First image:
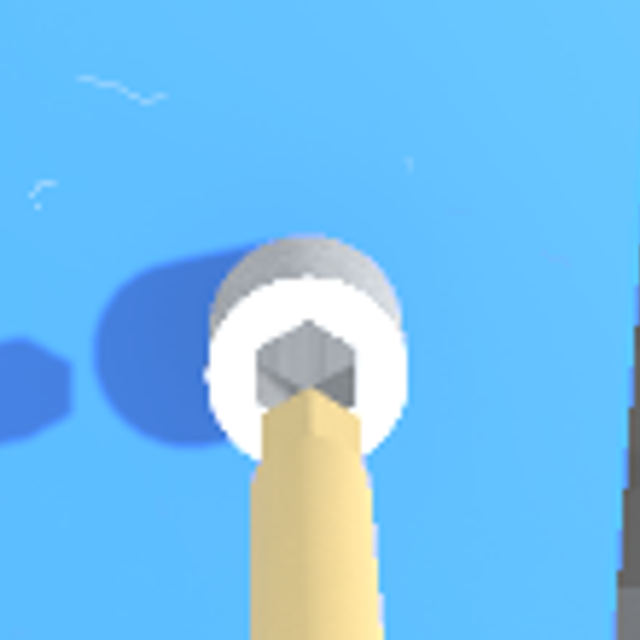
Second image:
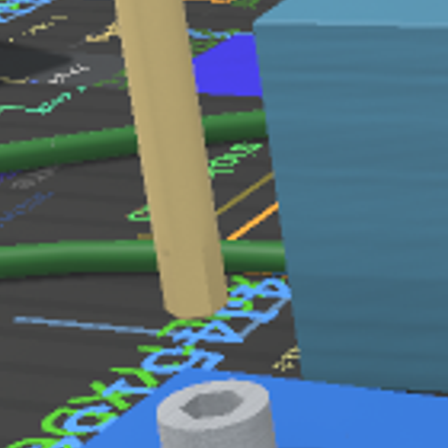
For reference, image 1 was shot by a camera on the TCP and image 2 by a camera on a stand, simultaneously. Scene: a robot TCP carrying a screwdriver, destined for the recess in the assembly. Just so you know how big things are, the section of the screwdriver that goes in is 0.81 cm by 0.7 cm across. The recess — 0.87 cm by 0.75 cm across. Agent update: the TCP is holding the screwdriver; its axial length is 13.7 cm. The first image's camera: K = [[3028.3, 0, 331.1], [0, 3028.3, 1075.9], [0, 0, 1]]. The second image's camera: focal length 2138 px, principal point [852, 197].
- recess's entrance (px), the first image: [307, 376]
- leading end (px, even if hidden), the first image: [308, 441]
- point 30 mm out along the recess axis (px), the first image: [313, 526]
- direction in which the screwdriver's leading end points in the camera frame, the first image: [-0.02, -0.52, 0.85]
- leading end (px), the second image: [198, 309]
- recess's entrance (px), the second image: [212, 404]
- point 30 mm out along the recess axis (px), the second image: [180, 198]
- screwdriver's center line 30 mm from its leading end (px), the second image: [164, 95]
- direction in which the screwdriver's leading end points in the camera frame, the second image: [0.03, 0.93, 0.37]
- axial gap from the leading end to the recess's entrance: 14.1 mm
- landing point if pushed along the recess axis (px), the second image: [213, 404]
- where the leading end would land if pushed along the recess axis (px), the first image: [306, 375]
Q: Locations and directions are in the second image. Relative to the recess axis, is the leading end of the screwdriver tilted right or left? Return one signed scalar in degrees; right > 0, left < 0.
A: 0
